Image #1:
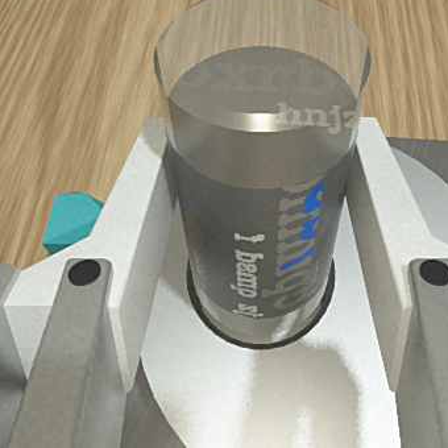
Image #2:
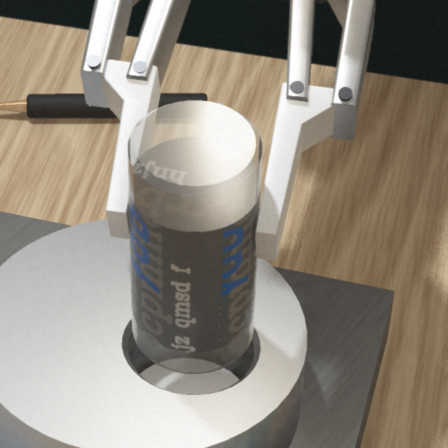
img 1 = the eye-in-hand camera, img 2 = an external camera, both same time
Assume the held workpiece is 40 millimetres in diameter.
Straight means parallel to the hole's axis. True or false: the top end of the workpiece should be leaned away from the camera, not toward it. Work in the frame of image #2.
True
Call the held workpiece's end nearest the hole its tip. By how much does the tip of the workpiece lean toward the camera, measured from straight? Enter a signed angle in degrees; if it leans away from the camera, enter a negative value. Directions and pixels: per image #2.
-6.2°
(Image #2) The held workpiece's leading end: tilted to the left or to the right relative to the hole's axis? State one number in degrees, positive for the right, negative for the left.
1.4
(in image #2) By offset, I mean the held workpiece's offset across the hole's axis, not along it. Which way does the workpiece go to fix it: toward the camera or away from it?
Toward the camera, 2 mm.
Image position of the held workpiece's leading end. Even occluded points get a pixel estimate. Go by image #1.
(260, 269)
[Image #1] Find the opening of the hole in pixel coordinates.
(260, 269)
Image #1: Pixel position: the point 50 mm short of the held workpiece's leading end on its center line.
(261, 167)
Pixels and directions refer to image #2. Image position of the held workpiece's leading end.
(192, 329)
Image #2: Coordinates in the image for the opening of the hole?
(191, 344)
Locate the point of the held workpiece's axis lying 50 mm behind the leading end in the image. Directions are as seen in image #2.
(193, 227)
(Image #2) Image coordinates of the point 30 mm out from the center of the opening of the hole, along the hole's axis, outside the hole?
(194, 277)
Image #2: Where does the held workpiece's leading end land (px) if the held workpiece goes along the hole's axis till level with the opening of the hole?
(192, 340)
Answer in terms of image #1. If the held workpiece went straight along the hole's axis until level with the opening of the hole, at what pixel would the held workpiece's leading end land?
(260, 275)
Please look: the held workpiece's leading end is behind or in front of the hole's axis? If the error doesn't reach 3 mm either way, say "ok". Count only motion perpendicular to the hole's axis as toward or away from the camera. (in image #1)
ok
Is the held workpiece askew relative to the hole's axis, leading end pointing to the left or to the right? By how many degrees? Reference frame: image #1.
Left, 0.6°
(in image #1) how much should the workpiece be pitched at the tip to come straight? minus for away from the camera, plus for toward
-6.3°
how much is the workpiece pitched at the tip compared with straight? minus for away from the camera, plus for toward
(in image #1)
+6.3°
